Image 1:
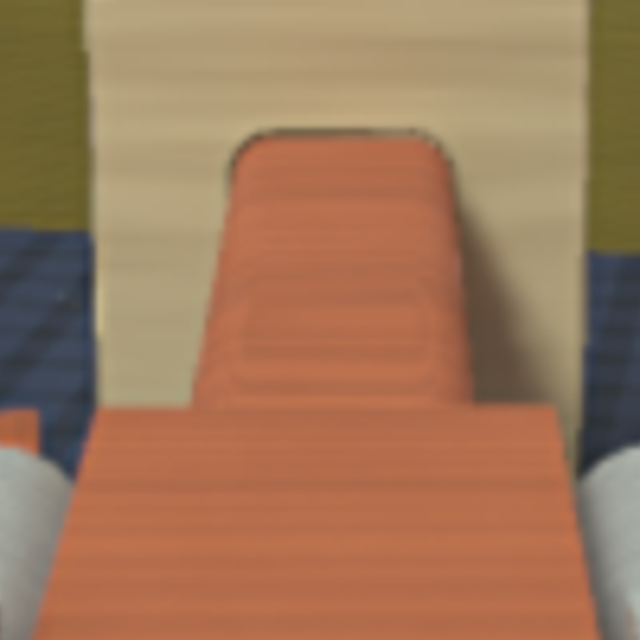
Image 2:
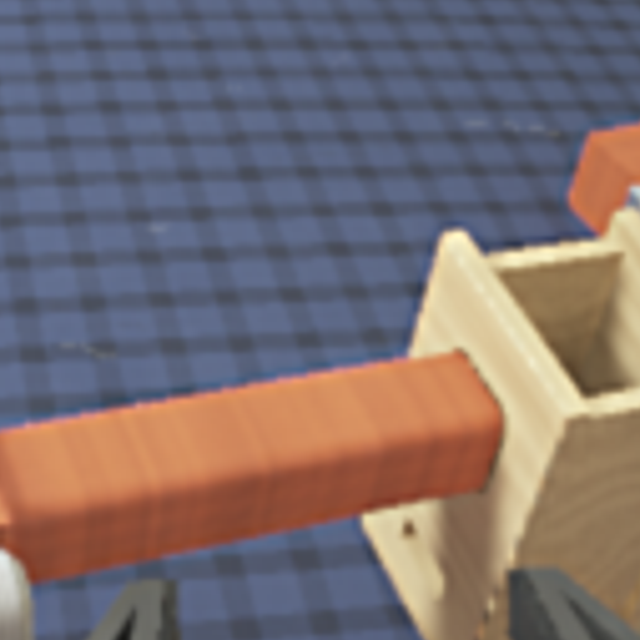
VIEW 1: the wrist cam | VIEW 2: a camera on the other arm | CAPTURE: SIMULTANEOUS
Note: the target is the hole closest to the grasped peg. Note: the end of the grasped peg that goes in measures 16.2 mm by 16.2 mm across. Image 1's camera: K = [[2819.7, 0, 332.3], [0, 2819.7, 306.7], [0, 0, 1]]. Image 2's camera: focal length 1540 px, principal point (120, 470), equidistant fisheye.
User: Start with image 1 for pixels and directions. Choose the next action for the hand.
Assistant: It's lined up and straight, so slide it straight in.
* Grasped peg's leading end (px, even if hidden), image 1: (342, 240)
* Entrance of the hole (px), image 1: (342, 241)
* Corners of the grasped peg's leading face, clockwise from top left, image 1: (238, 141), (445, 140), (444, 337), (242, 337)
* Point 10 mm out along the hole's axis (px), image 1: (340, 278)
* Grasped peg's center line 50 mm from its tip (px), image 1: (333, 474)
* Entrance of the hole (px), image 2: (469, 420)
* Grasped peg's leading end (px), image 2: (469, 420)
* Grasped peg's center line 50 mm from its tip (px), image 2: (136, 484)
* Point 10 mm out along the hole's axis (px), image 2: (408, 432)
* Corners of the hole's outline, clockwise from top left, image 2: (457, 339), (510, 420), (481, 500), (432, 420)
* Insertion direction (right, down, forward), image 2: [0.95, -0.18, 0.26]
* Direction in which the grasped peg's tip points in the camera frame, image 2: [0.95, -0.18, 0.26]
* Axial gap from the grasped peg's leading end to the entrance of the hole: 0 mm
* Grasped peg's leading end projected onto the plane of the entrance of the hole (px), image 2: (470, 420)
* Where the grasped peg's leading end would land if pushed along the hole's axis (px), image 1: (342, 239)
